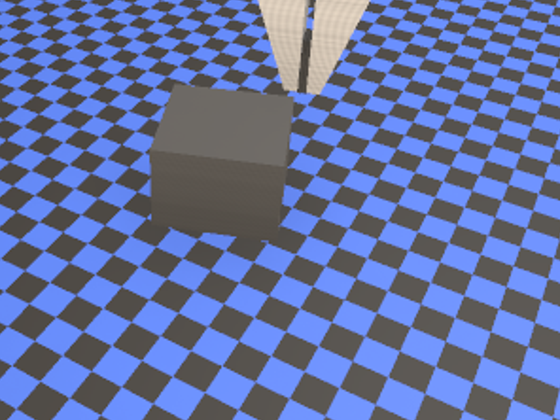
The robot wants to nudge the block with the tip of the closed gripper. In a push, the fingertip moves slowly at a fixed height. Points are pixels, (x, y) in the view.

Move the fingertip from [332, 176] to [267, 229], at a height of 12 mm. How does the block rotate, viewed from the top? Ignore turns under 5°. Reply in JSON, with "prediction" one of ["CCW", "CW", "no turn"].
{"prediction": "CW"}

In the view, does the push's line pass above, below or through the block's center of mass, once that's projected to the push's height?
Below it

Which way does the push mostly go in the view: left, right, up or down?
left
